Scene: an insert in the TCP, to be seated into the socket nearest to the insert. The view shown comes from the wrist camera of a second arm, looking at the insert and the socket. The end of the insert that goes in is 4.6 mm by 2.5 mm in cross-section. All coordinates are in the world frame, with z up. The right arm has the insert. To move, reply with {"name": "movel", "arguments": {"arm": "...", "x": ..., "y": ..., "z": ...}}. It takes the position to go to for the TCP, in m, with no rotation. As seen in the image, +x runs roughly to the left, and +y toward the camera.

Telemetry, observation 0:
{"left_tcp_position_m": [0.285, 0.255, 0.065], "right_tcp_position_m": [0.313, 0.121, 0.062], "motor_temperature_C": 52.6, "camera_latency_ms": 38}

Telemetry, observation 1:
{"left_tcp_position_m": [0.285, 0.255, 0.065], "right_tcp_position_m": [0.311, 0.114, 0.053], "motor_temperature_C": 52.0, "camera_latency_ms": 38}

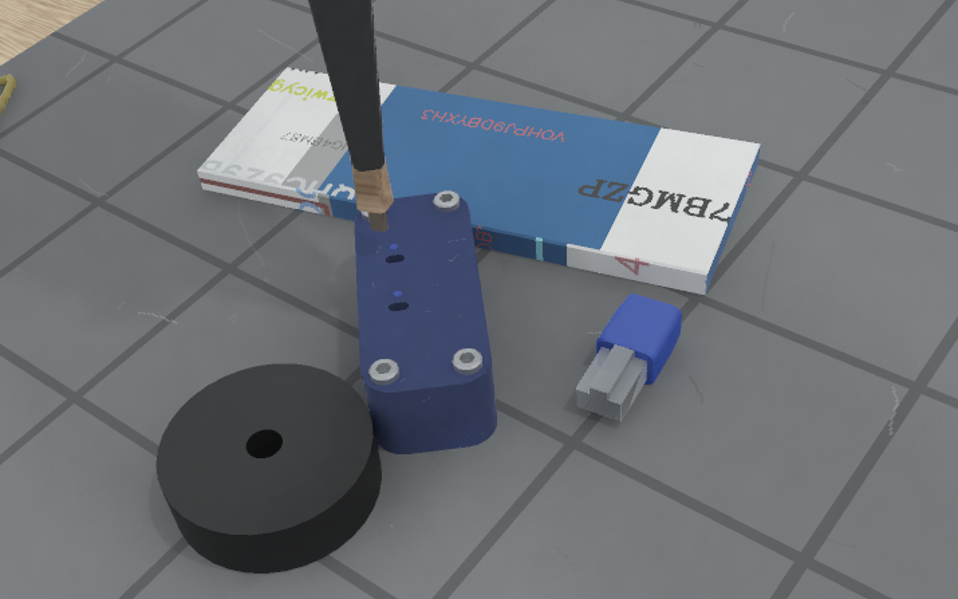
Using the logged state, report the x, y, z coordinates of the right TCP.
[0.311, 0.114, 0.053]

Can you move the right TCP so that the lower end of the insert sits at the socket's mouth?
{"name": "movel", "arguments": {"arm": "right", "x": 0.308, "y": 0.116, "z": 0.045}}

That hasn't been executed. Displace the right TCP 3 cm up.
{"name": "movel", "arguments": {"arm": "right", "x": 0.311, "y": 0.114, "z": 0.083}}
